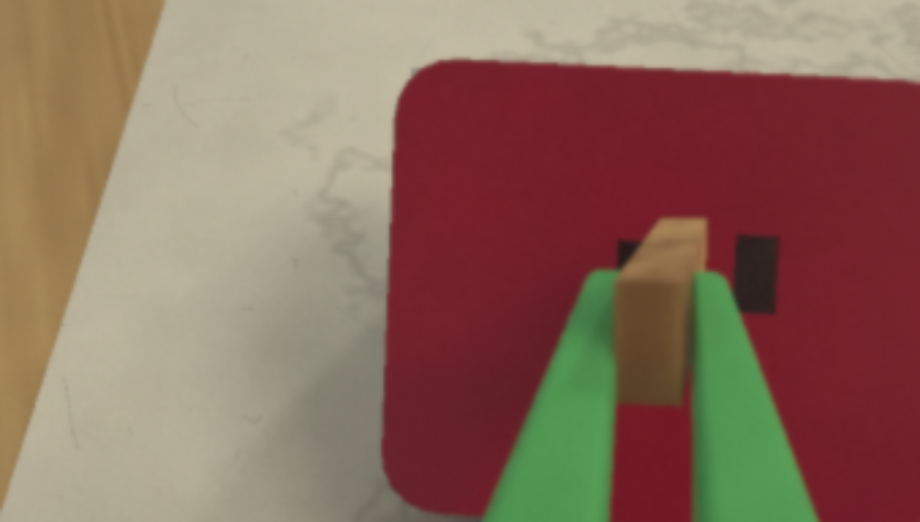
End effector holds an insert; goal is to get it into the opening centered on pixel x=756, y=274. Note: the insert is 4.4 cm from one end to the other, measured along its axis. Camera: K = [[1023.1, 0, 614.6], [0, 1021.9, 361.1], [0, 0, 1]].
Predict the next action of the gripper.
Swing the insert's back end 5° to the right and 10° toward the top of the picture, pivoting on its tip. Shift the insert 9.5 mm to the right and 1.5 mm toward the bottom of the picture. Then push it straight in.
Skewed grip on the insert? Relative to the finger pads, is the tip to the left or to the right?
Right
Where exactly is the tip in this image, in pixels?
[682, 260]
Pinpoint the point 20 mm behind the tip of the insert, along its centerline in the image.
[670, 289]
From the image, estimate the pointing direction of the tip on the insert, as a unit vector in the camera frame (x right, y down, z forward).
[0.12, -0.24, 0.96]
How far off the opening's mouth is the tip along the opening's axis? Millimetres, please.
Can't tell exactly from nearly end-on: probably 0 to 14 mm. A look from the side would settle it.
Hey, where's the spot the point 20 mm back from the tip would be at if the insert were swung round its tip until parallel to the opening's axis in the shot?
[689, 253]
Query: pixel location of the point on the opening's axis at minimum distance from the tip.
[763, 273]
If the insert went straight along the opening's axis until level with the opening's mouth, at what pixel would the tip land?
[680, 262]
